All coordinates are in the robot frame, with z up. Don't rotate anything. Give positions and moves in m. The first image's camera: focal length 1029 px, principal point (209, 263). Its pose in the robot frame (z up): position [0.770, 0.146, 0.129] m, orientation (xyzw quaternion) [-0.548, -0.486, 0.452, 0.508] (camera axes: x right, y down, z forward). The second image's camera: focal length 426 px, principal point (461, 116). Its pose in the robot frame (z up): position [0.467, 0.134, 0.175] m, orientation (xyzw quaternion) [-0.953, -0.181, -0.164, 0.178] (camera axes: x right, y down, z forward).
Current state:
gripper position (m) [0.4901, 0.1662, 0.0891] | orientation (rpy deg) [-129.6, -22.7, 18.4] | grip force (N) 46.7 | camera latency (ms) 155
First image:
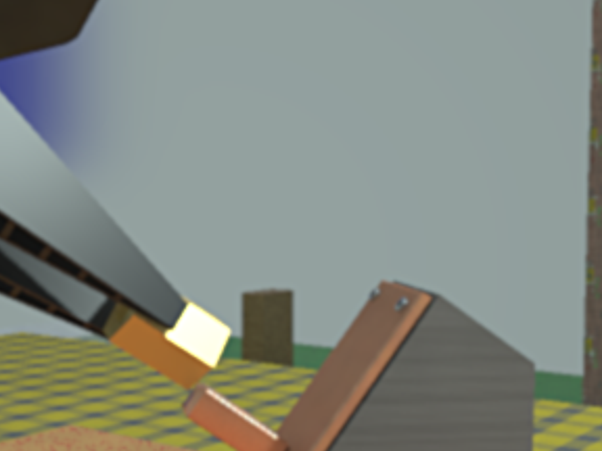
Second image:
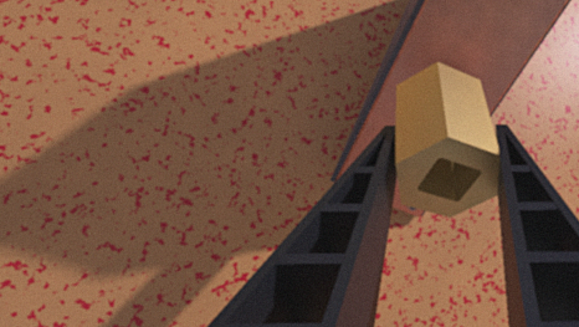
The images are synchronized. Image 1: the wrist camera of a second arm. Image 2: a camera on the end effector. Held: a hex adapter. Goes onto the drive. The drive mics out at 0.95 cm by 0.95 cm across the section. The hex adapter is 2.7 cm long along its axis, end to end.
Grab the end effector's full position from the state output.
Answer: [0.4901, 0.1662, 0.0891]
